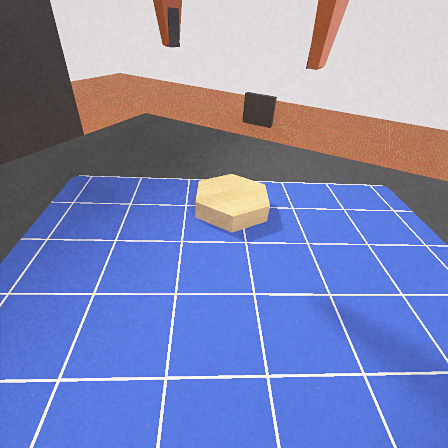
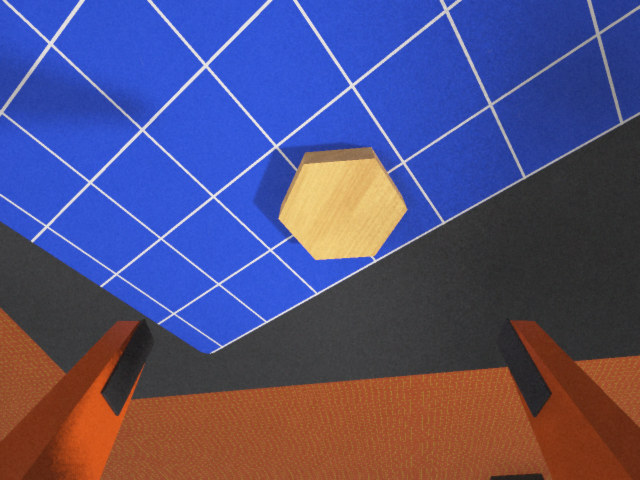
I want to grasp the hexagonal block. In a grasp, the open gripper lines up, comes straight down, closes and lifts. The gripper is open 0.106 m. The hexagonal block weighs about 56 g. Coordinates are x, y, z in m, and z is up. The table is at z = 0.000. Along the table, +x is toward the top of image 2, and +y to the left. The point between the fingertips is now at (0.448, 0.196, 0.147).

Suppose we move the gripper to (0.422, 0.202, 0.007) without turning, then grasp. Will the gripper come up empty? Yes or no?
Yes
